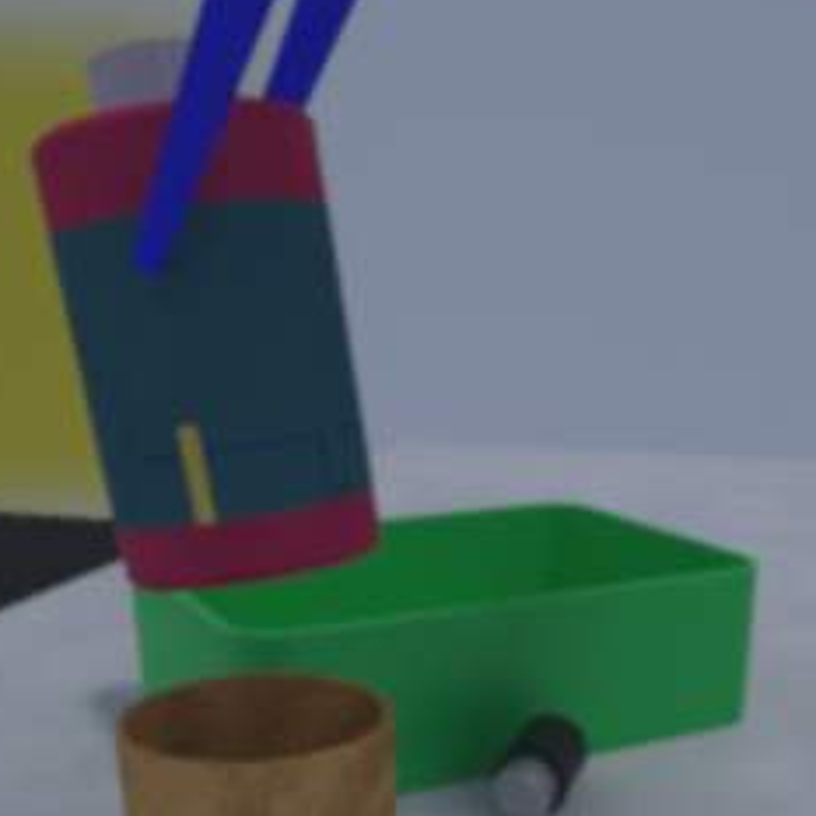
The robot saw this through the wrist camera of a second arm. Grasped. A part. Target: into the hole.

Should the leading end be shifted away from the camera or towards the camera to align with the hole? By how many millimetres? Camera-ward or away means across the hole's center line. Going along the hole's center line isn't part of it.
Hard to tell from this view: somewhere between 10 mm towards and 0 mm. I'd look again from closer, or from another side.
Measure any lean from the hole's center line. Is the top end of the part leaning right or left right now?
Left
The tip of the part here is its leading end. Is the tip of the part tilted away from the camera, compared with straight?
No
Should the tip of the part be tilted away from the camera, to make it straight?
Yes
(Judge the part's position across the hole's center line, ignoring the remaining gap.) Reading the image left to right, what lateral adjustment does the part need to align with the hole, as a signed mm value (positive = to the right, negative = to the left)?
-3 mm
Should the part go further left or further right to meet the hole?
left
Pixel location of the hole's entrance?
[255, 714]
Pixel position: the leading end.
[257, 566]
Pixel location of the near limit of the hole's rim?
[258, 762]
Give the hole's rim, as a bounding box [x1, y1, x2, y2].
[122, 674, 384, 763]
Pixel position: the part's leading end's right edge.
[373, 548]
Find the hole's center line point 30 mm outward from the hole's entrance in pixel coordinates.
[245, 577]
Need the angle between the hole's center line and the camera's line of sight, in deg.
70
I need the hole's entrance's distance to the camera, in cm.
27.9 cm
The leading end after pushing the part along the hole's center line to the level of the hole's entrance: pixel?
[267, 706]
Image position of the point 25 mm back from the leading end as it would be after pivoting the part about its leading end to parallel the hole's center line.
[249, 443]
